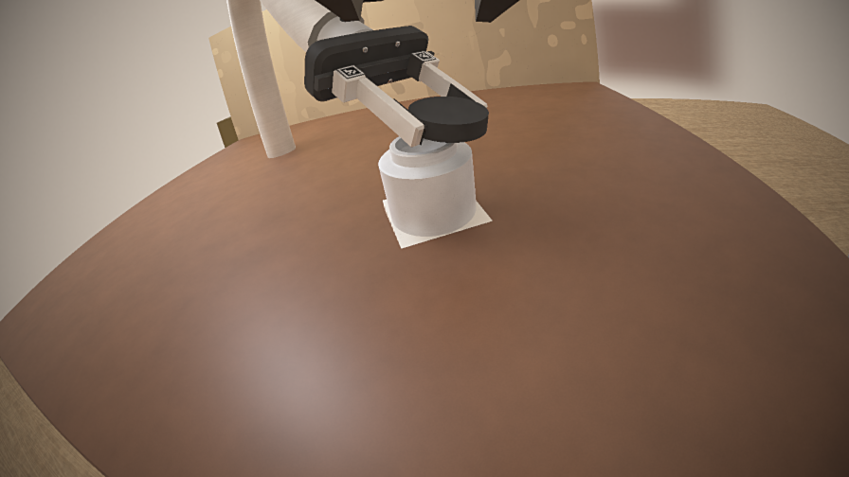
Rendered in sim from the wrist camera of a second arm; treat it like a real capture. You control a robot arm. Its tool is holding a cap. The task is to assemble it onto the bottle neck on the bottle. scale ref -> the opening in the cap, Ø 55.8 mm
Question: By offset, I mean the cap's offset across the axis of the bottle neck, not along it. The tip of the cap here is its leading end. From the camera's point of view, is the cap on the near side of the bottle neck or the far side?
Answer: The near side.
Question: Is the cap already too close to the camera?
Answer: Yes
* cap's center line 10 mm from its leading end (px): [448, 113]
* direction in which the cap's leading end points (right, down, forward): [-0.01, 0.75, 0.66]
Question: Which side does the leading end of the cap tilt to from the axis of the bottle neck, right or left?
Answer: left
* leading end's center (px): [447, 126]
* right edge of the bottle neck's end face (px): [454, 136]
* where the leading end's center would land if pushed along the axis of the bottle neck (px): [449, 142]
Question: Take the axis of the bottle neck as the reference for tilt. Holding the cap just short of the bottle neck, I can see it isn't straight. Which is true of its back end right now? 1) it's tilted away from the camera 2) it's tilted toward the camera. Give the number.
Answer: 2
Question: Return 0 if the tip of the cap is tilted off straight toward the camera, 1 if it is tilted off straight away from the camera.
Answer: 1
